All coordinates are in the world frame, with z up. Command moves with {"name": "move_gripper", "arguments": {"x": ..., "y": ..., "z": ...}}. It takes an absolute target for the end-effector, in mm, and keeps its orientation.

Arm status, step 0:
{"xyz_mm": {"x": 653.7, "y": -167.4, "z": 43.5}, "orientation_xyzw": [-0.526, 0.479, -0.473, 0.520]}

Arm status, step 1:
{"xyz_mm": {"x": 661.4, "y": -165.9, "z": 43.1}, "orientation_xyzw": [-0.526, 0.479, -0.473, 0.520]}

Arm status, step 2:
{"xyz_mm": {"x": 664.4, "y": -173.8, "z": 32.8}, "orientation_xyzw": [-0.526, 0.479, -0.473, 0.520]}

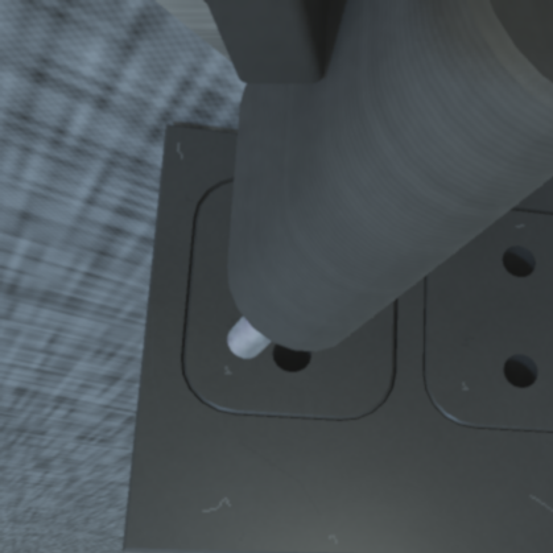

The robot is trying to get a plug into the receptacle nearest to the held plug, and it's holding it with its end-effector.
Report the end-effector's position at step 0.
{"x": 653.7, "y": -167.4, "z": 43.5}
